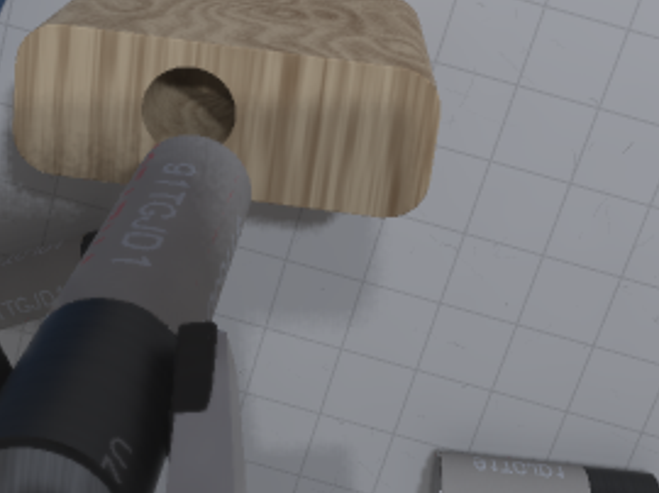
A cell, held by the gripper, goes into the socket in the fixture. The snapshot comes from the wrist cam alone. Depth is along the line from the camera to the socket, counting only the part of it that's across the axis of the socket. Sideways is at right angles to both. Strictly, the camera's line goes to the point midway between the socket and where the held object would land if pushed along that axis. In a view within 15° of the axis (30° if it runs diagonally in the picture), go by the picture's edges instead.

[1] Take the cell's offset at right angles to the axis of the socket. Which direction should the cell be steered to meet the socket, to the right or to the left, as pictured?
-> It should be steered to the left.

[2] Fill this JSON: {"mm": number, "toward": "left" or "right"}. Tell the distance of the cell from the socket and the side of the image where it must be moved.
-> {"mm": 7.2, "toward": "left"}

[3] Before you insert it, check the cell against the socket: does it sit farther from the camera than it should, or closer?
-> Closer

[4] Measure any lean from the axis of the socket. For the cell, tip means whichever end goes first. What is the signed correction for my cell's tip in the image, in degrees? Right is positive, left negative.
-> -2°

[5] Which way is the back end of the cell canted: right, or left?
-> It's canted left.

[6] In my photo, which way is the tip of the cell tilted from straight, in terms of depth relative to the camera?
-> Toward the camera

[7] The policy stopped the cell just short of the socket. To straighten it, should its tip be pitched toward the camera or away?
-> Its tip should be pitched away from the camera.

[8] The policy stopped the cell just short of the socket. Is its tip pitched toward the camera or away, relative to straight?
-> Its tip is pitched toward the camera.
